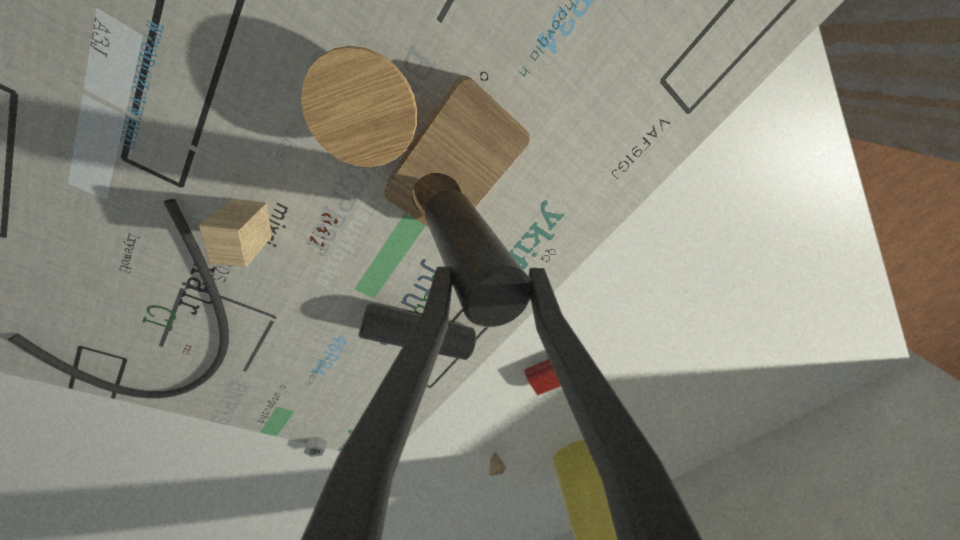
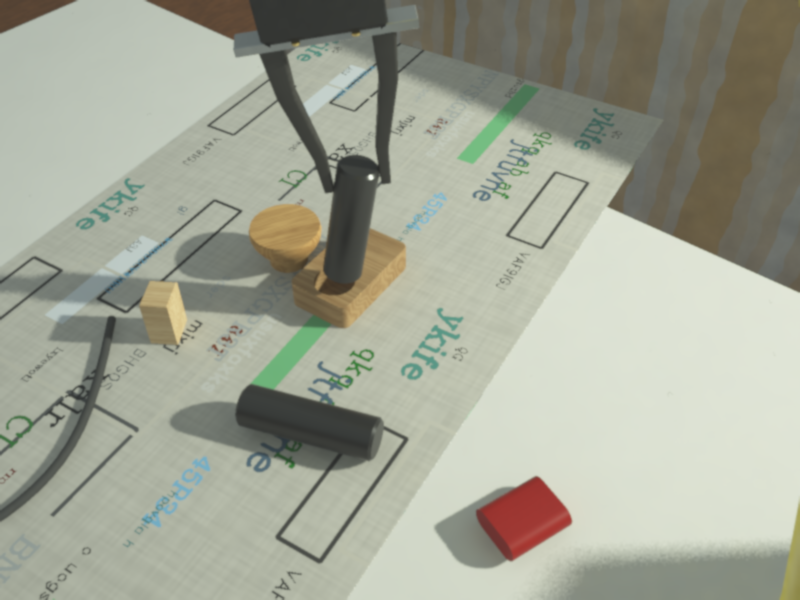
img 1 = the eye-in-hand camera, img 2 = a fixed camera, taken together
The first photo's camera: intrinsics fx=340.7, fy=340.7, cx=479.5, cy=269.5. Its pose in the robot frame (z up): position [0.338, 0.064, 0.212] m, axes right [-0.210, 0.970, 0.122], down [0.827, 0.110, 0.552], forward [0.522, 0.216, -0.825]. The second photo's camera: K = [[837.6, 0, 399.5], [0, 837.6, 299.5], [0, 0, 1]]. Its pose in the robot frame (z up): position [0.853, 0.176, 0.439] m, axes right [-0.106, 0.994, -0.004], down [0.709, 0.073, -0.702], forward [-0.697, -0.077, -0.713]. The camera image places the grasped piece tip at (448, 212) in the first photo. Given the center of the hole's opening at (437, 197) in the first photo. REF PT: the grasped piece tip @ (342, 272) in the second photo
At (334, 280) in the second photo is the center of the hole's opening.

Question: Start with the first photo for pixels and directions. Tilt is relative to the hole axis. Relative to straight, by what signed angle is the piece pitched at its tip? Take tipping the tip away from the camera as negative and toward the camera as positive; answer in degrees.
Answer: -2°

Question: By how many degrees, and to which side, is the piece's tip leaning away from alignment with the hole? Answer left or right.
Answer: 10 degrees, left

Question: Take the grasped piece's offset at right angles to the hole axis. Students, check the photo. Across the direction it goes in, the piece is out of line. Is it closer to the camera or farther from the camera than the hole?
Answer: Farther
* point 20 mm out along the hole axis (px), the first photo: (437, 210)
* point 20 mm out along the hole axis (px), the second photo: (333, 261)
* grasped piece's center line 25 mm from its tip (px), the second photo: (346, 245)
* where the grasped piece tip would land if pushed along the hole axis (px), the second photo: (343, 284)
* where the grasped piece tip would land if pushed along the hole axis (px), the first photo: (447, 203)

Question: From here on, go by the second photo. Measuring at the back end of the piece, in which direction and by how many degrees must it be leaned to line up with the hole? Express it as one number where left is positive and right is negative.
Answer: +10°

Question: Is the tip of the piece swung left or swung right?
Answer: It's swung left.
